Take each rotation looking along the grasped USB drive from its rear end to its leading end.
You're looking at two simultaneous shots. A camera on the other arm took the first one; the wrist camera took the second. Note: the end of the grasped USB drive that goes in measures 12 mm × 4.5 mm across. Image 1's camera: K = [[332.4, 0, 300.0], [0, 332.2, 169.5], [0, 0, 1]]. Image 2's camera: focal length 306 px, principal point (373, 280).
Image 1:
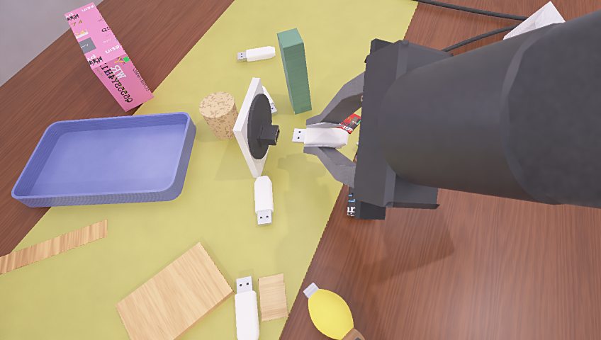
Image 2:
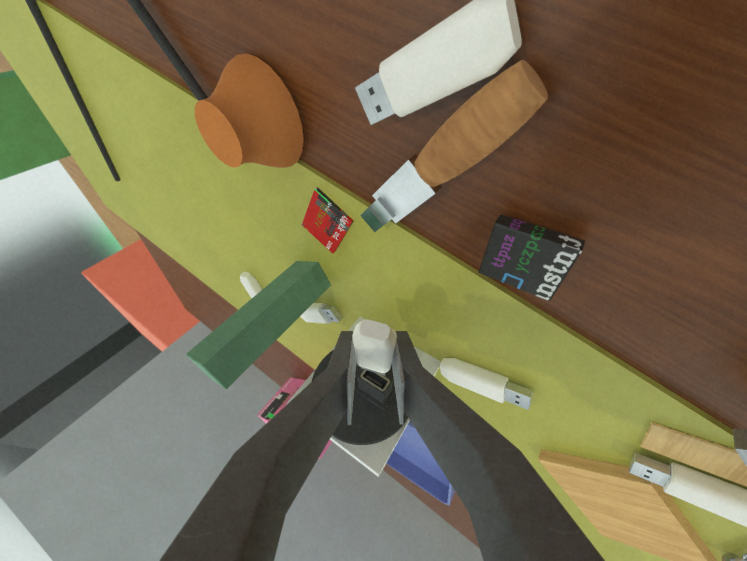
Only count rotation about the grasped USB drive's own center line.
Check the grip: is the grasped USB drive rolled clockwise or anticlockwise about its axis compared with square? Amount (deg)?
clockwise, 17°
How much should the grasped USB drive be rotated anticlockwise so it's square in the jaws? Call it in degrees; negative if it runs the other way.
17
